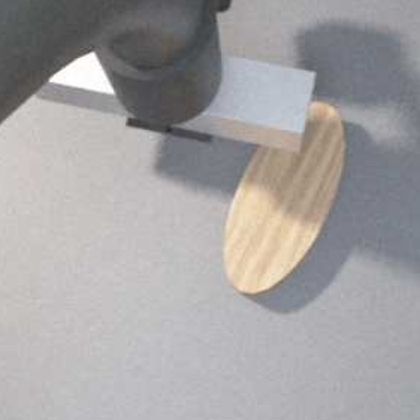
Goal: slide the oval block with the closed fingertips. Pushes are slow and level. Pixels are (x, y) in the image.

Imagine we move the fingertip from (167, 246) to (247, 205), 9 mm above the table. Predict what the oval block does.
It slides along with almost no turn.
